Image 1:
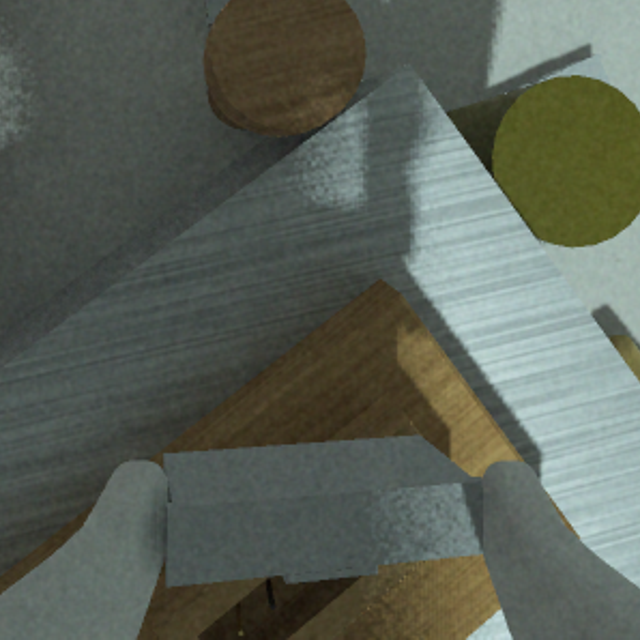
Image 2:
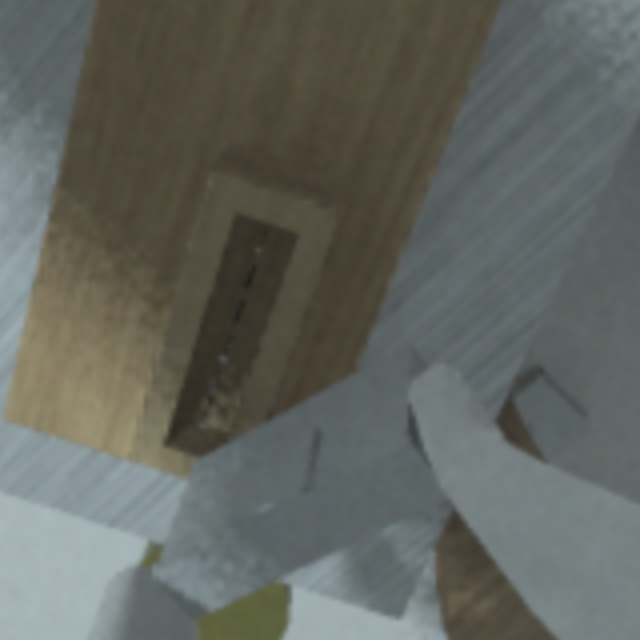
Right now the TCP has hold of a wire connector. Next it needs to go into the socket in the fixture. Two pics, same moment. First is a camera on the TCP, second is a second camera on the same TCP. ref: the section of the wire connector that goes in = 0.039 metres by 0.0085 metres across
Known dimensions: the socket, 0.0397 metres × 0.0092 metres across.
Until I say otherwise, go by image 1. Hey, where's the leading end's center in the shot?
(295, 472)
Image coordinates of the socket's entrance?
(320, 572)
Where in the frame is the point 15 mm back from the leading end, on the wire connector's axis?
(316, 505)
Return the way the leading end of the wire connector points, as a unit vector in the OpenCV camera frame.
[-0.22, 0.10, 0.97]
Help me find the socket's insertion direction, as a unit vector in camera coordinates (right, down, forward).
[-0.15, 0.05, 0.99]
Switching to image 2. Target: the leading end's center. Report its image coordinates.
(314, 425)
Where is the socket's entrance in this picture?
(227, 345)
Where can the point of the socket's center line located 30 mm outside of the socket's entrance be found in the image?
(187, 453)
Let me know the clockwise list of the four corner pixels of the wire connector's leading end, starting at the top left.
(194, 461), (410, 341), (444, 386), (228, 499)
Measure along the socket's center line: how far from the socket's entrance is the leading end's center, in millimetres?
3.2 mm
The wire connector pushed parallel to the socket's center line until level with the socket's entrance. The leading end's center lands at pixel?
(315, 414)
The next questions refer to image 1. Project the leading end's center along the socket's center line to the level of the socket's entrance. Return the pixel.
(293, 465)
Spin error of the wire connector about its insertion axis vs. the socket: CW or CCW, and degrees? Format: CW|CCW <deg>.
CW 36
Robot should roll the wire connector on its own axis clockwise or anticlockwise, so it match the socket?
anticlockwise
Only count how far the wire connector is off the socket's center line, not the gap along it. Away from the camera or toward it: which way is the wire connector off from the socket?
toward
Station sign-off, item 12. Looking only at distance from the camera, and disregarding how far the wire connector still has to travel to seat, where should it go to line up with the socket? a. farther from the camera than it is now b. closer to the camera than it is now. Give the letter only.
a
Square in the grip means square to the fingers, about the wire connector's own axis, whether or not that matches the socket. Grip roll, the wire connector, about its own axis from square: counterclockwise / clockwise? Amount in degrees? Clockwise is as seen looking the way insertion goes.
1° counterclockwise
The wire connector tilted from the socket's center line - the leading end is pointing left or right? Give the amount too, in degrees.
5° left
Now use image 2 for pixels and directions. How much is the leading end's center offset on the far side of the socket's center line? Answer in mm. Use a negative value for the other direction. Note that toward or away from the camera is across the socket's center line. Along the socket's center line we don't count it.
7.5
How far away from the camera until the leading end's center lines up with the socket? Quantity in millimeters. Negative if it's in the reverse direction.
-7.5
